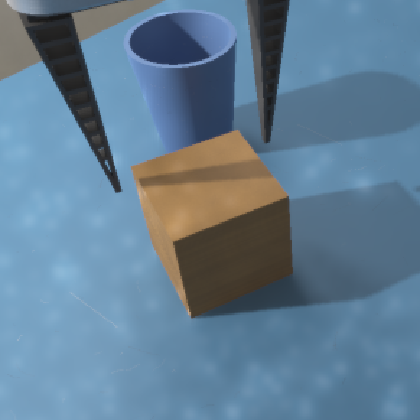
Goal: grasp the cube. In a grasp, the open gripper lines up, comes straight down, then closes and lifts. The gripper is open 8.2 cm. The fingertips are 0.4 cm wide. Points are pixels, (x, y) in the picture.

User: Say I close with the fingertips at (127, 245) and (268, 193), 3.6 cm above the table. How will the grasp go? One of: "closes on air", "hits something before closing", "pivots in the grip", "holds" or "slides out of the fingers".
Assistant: holds
